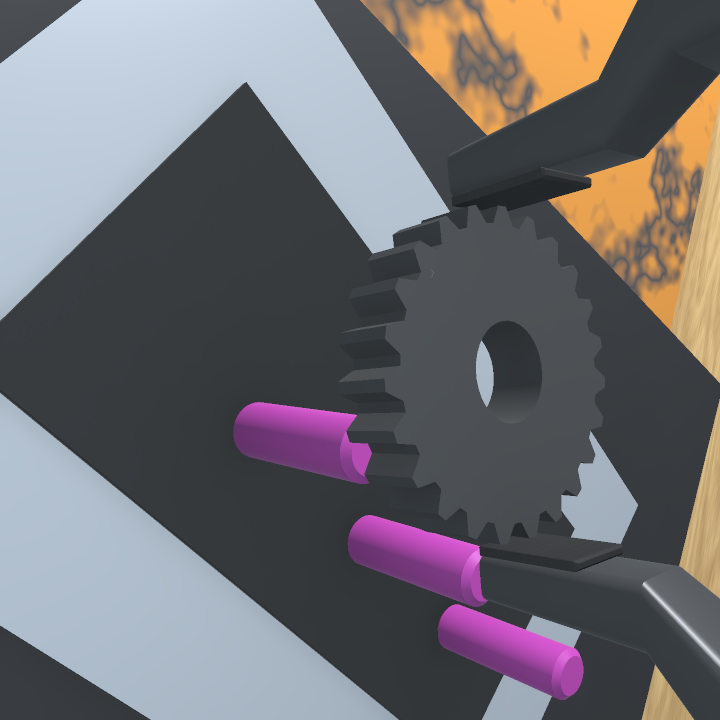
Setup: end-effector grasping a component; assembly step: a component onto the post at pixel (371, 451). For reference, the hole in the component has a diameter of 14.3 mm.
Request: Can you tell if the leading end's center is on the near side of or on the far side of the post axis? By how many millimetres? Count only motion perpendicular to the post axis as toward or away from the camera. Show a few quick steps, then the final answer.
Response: Leading end at (462,375), post at (371,451)
Gap along the axis ≈ 37.9 mm
Pushed straight on, it lands at (311,366)
Its miss has a component of 70.5 px to the near side
Scale that way ≈ 3.99 px/mm
Offset = 70.5 / 3.99 = 17.7 mm
So: Near side, 17.7 mm
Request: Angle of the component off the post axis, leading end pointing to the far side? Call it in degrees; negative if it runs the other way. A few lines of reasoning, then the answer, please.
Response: If it were straight, the component would be seen about 48° from end-on
It's seen about 48° from end-on
Its back end leans 48 - 48 = 0°
So: 0
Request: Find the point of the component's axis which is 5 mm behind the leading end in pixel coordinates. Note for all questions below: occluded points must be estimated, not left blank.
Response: (488,373)
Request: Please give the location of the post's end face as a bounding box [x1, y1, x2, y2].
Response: [351, 425, 390, 477]
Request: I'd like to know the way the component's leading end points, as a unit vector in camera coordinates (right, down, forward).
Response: [-0.64, 0.07, 0.77]
